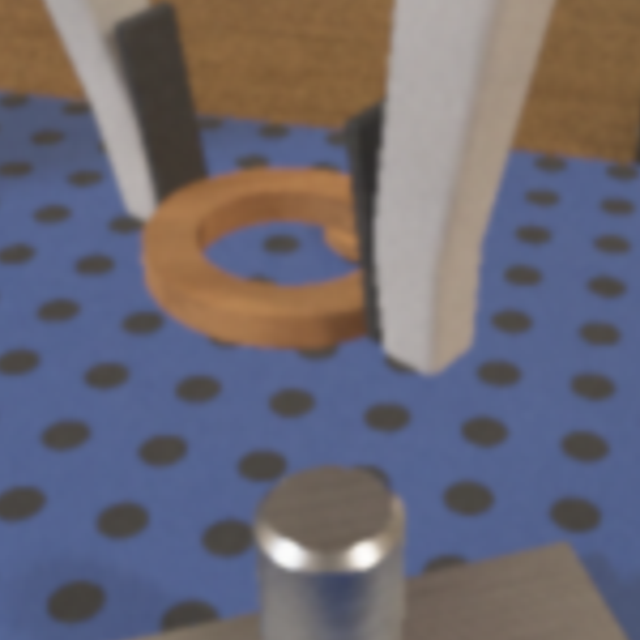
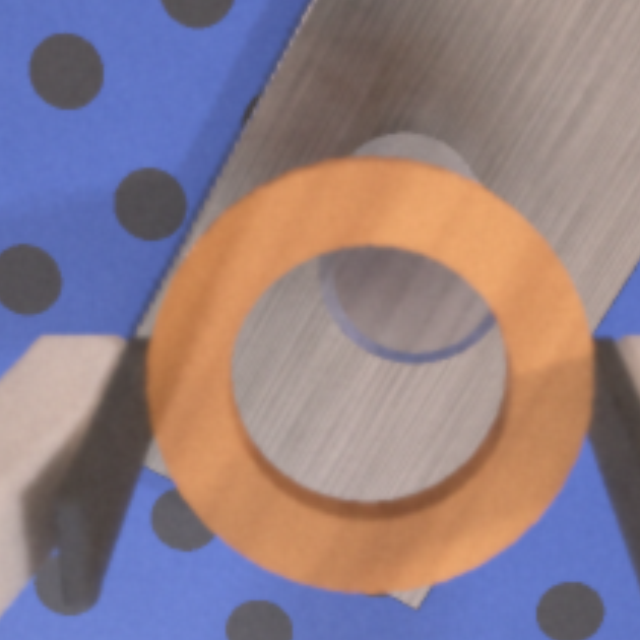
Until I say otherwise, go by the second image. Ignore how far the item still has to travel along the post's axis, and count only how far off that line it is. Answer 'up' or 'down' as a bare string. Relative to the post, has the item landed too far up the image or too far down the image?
down
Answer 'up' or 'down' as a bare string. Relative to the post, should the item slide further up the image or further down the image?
up
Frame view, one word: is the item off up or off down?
down
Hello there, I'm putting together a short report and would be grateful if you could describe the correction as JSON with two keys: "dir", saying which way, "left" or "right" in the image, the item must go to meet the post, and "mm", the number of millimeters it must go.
{"dir": "right", "mm": 6.3}
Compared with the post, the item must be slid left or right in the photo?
Right
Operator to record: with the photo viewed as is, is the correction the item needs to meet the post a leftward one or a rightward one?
Rightward
